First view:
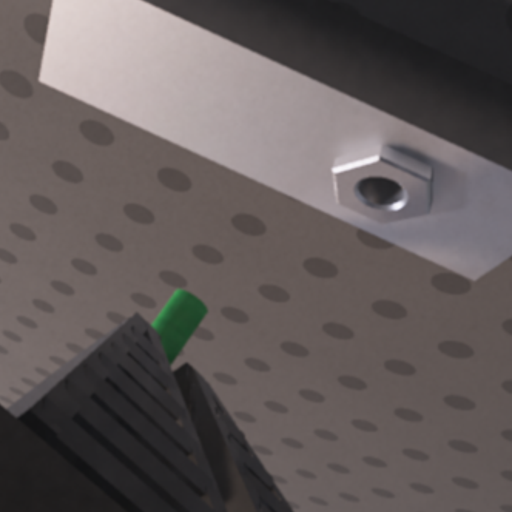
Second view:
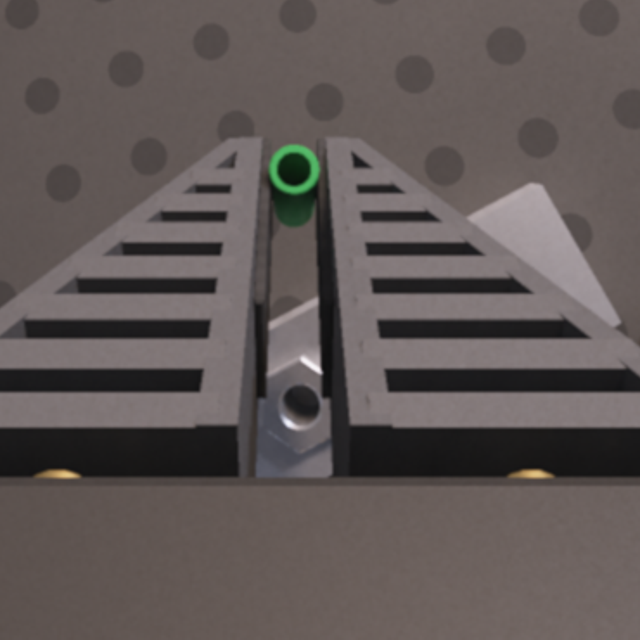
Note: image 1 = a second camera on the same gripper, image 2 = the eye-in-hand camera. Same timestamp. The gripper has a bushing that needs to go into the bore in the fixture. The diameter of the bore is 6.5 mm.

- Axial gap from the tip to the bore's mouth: 13.6 mm
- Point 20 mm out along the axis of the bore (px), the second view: (282, 443)
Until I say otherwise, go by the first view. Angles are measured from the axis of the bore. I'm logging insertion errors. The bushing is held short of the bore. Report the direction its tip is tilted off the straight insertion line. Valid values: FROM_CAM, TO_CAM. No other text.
TO_CAM
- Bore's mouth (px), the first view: (380, 193)
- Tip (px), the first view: (191, 301)
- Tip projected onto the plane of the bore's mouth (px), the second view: (304, 203)
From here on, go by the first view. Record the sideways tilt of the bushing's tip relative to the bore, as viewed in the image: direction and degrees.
Right, 13.5°
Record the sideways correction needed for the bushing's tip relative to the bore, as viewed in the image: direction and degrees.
Left, 13.5°
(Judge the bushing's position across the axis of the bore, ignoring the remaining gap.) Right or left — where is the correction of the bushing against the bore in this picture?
Right
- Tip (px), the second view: (294, 207)
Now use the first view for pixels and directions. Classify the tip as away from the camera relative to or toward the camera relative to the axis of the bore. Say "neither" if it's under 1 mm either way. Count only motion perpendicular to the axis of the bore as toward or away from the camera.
Away
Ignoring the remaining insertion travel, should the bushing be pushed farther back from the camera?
No.
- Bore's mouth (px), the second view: (300, 406)
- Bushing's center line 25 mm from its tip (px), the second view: (294, 175)
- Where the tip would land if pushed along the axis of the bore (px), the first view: (216, 236)
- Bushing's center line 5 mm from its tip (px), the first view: (175, 325)
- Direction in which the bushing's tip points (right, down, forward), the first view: [0.56, -0.73, 0.38]
